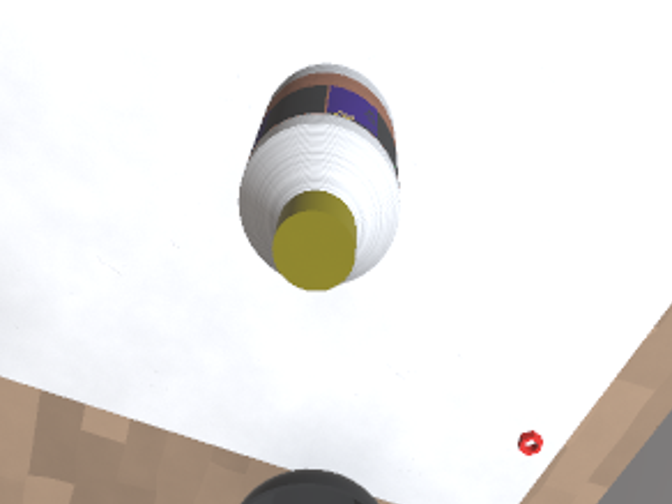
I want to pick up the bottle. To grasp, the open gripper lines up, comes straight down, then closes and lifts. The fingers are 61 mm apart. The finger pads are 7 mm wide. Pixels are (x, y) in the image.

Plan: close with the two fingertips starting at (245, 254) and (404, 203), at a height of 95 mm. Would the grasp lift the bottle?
Yes
